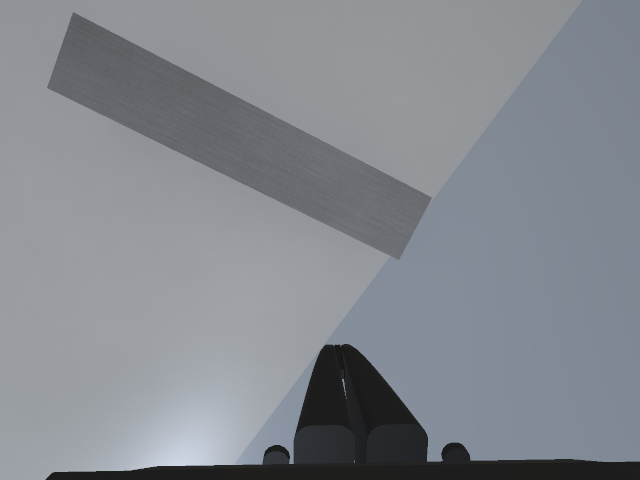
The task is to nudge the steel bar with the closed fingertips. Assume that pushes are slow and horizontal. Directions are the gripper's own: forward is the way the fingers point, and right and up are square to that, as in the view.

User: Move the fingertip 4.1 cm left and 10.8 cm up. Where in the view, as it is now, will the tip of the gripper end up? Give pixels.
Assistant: [230, 77]

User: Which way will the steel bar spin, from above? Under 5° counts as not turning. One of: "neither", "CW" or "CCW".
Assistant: CCW
